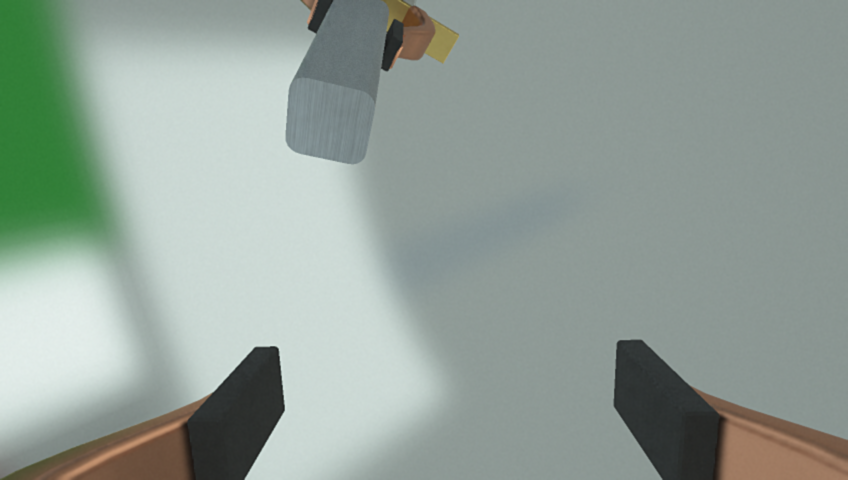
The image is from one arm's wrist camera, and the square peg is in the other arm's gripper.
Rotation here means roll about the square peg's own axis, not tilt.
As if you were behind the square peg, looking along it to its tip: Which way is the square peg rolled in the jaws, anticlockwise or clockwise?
Clockwise
